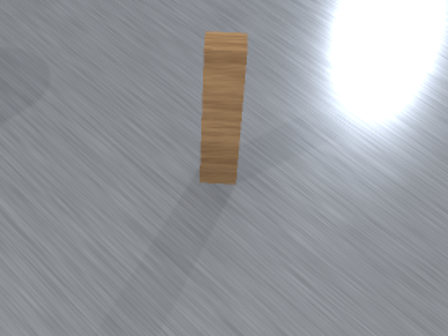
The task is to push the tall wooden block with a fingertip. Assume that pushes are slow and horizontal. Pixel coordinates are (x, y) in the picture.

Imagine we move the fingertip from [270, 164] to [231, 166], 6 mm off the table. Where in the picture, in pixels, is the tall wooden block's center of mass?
[221, 113]

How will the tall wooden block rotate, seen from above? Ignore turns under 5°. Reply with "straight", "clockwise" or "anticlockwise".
straight
